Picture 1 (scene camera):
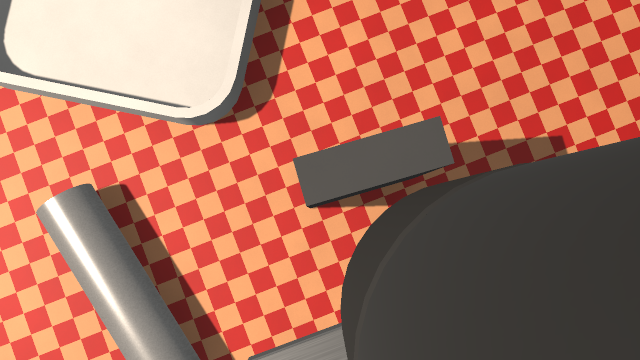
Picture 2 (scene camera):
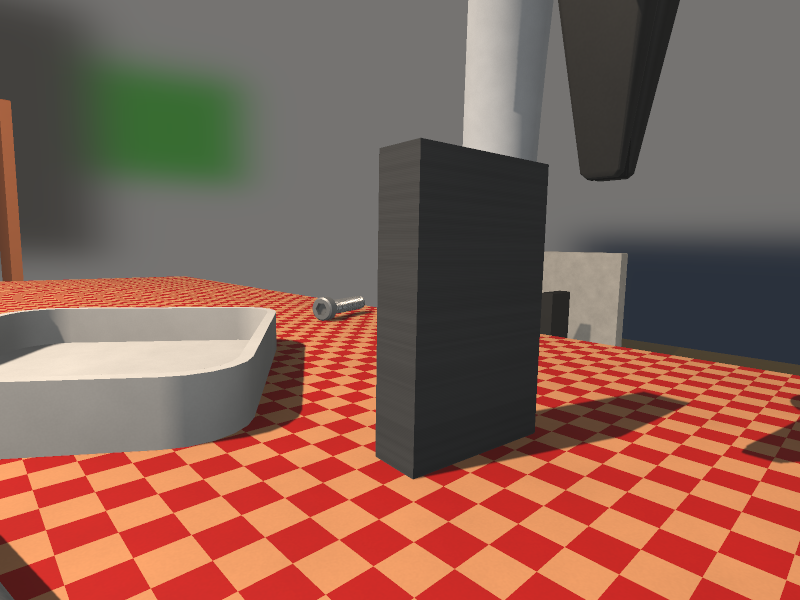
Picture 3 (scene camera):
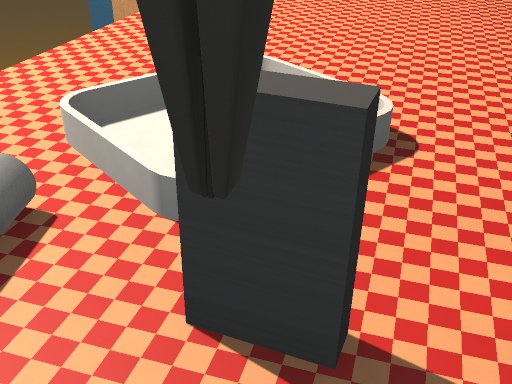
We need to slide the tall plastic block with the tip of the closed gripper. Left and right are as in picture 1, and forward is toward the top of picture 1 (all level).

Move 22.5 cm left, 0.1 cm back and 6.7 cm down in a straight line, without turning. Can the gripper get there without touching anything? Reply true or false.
true
